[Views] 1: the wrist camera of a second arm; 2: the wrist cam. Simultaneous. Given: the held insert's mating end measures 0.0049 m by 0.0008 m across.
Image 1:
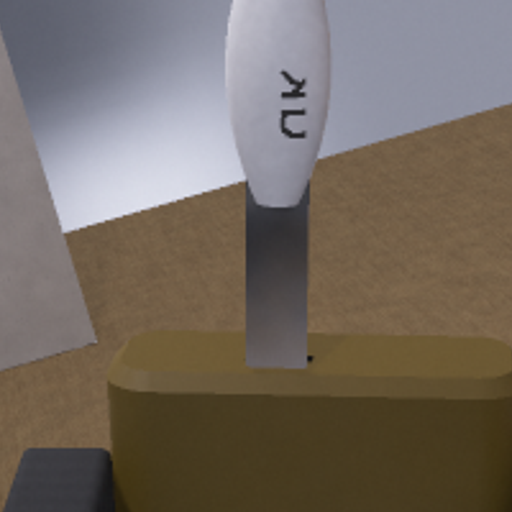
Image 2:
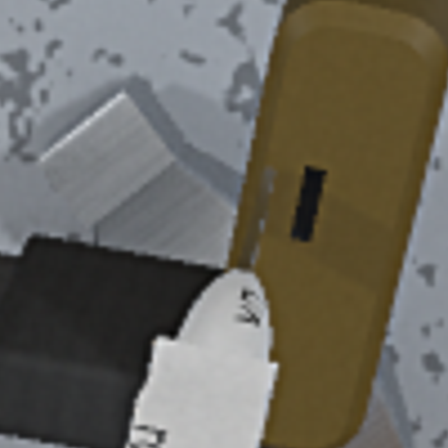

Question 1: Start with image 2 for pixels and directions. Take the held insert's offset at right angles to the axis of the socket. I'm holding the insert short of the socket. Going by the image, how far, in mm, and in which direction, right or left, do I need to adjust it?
3.1 mm, right
